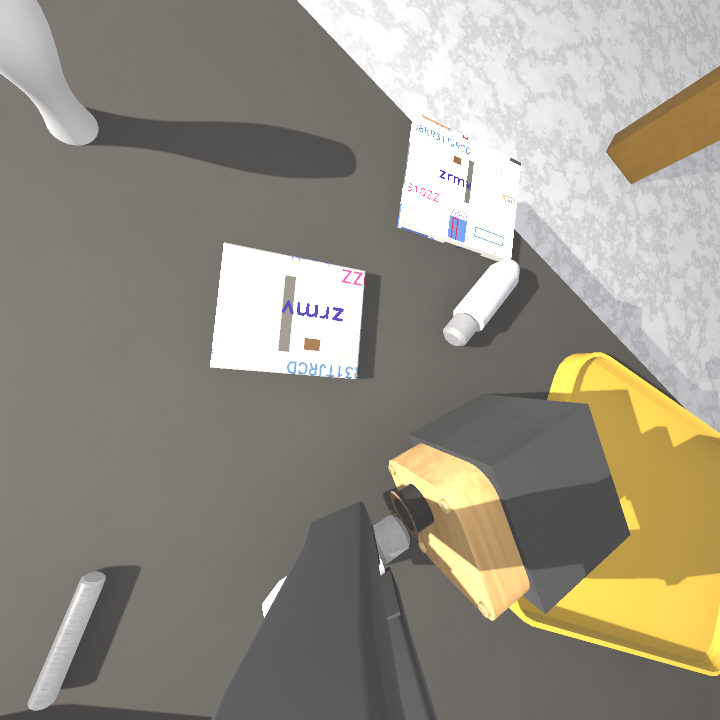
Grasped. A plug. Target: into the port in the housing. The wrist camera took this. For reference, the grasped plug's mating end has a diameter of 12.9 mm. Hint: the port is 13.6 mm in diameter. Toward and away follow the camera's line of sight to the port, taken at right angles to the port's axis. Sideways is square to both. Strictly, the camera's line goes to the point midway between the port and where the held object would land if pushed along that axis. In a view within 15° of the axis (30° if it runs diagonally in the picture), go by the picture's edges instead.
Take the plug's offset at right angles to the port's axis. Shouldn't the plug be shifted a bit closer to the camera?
Yes
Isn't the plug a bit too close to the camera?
No
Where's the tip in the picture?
(402, 528)
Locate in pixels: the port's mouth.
(403, 514)
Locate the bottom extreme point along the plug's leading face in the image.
(409, 540)
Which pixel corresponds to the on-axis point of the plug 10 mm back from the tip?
(381, 543)
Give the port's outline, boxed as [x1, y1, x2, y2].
[393, 497, 414, 531]
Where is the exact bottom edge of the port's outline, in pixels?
(413, 531)
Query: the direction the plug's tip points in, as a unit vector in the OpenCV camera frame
[0.86, -0.37, 0.36]
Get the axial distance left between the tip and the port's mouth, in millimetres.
2.3 mm
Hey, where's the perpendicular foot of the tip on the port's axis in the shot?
(398, 517)
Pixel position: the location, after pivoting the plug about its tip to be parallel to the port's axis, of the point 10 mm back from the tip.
(380, 542)
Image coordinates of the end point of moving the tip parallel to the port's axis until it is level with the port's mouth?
(407, 525)
